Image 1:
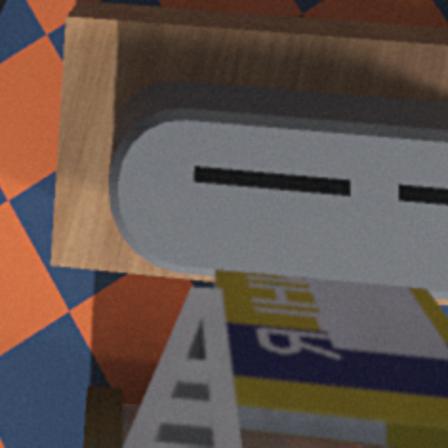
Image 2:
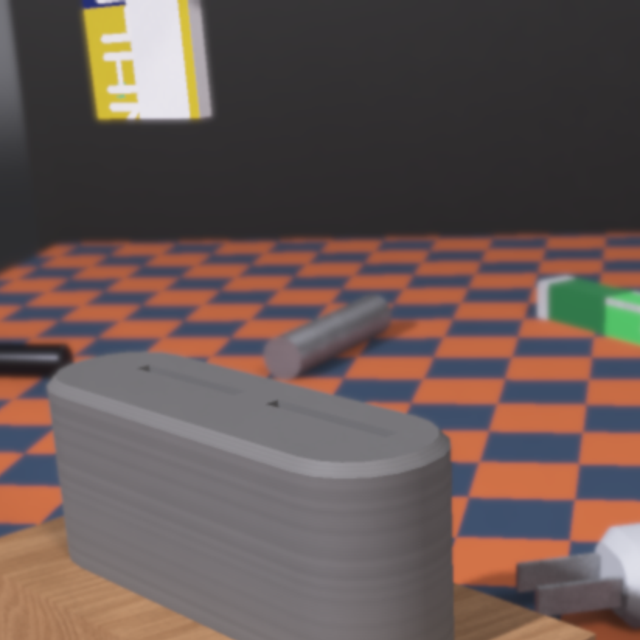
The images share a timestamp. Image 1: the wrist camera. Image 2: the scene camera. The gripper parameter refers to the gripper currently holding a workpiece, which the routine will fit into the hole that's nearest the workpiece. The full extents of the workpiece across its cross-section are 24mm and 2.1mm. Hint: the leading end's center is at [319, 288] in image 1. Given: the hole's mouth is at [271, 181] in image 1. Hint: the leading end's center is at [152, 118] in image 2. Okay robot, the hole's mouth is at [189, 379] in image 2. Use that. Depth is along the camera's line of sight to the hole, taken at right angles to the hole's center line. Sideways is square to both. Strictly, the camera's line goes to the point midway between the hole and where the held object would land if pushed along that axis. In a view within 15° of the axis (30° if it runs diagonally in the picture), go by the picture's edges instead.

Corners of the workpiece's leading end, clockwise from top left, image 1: [214, 268], [426, 288], [427, 308], [214, 288]
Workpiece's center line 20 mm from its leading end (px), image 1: [352, 366]
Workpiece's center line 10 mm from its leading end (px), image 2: [143, 44]
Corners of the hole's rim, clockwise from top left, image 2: [136, 368], [149, 365], [246, 391], [233, 395]
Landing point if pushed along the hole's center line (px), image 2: [177, 382]
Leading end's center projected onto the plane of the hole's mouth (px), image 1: [270, 195]

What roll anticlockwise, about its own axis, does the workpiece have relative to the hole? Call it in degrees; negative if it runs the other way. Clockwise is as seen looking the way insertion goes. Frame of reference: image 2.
+1

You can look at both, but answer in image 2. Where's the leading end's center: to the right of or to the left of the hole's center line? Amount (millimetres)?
1.8 mm left

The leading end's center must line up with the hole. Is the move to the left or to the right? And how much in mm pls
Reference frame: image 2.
1.8 mm right

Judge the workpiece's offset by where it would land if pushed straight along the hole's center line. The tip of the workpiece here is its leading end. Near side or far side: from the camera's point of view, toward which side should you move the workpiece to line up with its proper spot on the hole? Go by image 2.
Far side

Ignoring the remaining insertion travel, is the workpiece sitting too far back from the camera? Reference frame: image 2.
No.

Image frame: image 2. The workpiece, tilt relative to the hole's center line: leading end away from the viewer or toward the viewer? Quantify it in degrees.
2° toward

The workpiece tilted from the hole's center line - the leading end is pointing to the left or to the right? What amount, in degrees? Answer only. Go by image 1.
2° right
